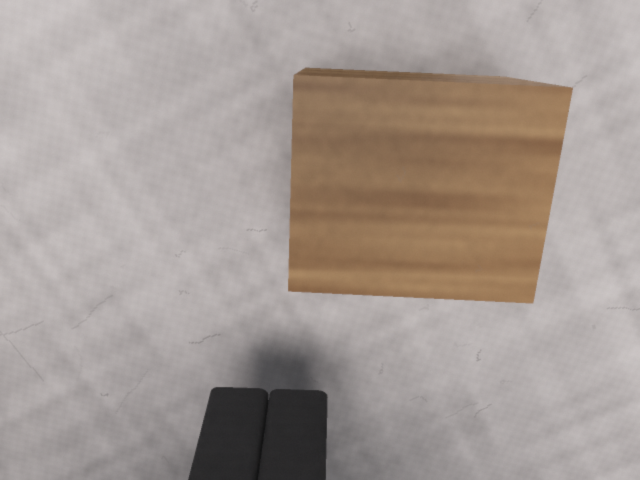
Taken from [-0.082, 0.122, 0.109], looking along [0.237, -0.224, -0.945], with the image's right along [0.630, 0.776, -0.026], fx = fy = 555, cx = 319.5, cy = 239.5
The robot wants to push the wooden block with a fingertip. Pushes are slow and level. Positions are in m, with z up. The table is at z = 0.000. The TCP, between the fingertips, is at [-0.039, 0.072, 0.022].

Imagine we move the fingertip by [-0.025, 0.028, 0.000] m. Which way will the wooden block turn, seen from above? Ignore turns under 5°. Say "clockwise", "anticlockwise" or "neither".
clockwise
